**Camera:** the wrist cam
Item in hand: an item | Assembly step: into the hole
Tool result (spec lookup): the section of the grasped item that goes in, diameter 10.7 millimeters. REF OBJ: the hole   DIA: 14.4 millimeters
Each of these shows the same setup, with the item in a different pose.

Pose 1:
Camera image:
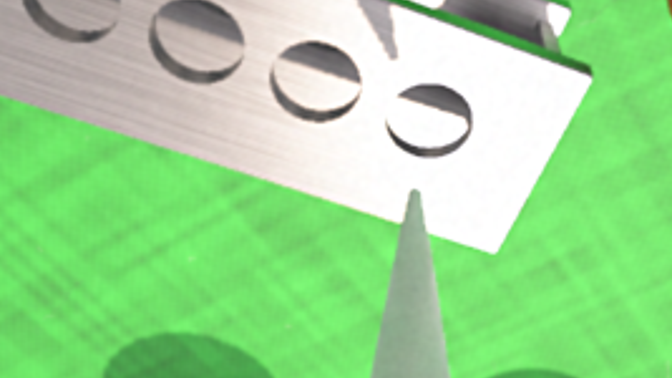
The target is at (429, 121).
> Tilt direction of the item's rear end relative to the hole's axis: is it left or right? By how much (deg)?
0°
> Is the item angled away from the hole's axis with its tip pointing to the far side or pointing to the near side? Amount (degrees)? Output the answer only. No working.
0°

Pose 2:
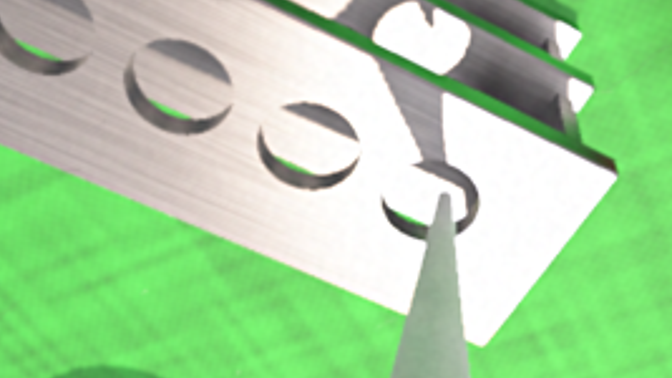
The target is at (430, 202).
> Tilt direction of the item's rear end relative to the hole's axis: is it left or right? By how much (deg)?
left, 2°
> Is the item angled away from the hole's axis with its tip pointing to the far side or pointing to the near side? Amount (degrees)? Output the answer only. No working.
0°

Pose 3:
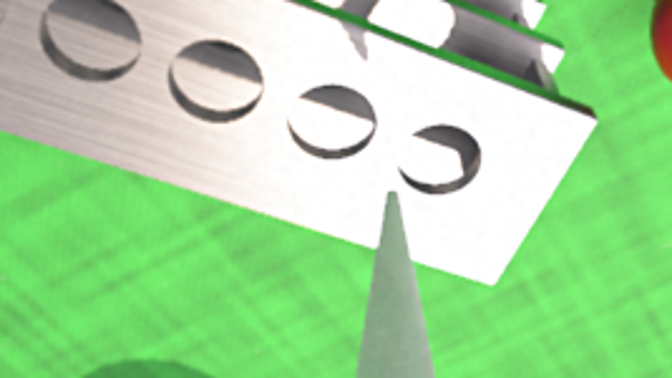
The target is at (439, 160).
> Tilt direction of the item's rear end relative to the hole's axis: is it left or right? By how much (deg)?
left, 2°
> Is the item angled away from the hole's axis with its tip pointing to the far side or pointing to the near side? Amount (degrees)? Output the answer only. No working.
0°

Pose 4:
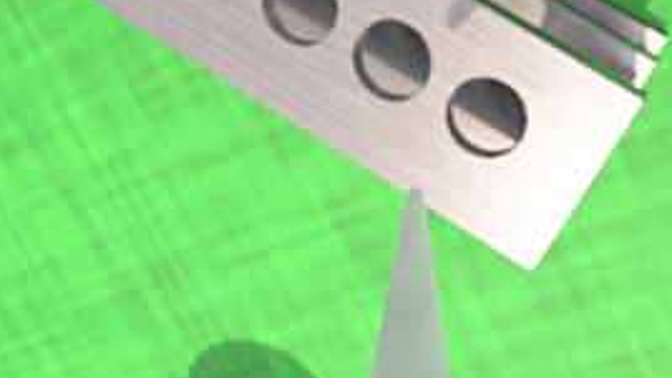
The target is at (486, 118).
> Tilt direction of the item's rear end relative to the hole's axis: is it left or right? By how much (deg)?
right, 17°
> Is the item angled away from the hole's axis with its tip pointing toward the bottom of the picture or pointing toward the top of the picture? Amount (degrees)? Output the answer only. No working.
up, 13°

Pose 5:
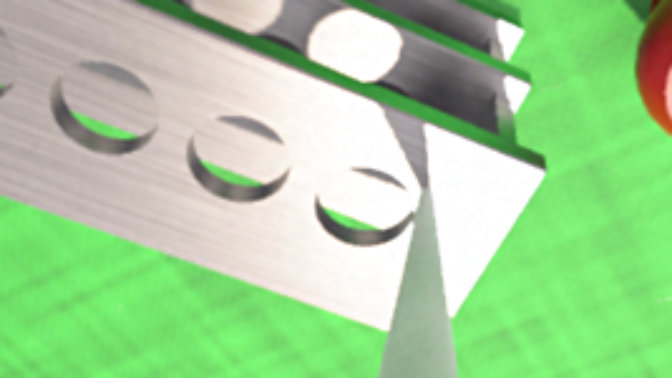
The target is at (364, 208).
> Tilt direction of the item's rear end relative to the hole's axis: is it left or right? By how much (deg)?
left, 1°
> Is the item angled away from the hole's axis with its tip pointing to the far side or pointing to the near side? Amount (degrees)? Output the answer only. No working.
0°

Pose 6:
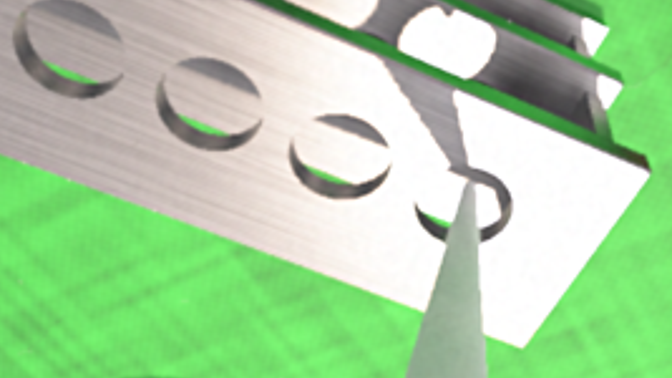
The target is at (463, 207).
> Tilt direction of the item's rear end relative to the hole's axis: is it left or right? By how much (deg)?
left, 5°
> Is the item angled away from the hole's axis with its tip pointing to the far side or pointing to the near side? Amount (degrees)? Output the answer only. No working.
near side, 1°

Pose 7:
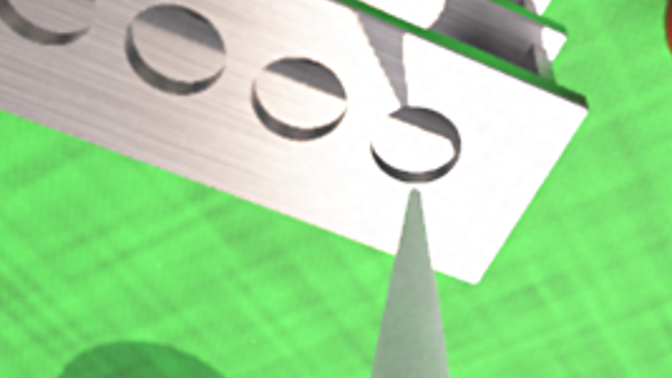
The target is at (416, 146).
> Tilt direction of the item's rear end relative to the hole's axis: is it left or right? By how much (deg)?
0°
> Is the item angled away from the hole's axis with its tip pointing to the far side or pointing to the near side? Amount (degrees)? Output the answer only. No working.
0°

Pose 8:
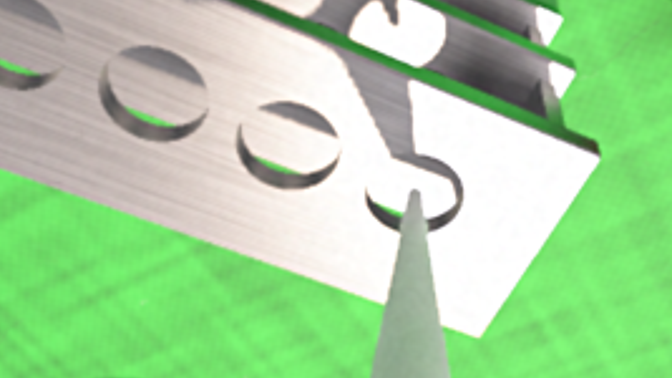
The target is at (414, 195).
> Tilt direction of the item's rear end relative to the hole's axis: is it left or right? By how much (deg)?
0°
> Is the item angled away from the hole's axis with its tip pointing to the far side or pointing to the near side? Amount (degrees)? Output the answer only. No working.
0°
